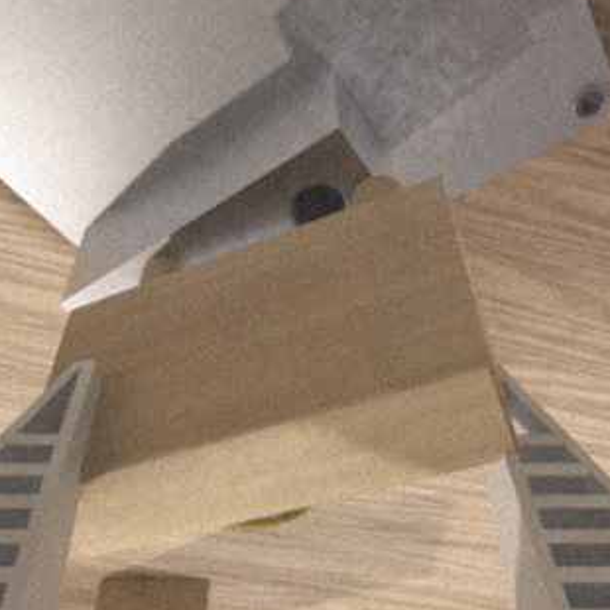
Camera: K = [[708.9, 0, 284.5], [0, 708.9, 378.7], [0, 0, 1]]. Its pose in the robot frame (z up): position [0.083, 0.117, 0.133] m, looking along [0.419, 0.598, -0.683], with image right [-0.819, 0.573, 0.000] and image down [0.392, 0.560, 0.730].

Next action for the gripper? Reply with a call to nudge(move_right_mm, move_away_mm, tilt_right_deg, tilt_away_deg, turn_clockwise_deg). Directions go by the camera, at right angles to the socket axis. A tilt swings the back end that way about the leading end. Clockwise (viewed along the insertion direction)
nudge(-7.3, 7.3, 1, 0, -11)

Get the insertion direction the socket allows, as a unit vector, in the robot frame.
[0.00, 0.00, -1.00]

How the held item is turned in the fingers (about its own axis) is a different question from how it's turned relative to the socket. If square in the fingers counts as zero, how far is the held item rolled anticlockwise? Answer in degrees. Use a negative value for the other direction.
24

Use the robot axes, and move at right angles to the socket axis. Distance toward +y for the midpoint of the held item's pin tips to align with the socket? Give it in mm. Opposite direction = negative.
0.9

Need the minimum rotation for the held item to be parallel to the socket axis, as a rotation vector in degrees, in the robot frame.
[0, 0, 0]

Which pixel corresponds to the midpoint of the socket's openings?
(224, 266)

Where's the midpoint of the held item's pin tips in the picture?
(266, 237)

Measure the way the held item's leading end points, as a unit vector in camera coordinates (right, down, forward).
[0.01, -0.73, 0.68]

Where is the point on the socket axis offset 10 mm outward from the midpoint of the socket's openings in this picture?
(220, 302)

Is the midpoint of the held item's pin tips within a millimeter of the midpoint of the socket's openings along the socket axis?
Yes

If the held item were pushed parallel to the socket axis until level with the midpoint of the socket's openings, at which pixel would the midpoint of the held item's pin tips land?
(266, 236)

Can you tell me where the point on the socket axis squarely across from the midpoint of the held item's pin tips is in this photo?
(223, 267)

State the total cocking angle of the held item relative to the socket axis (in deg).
1°
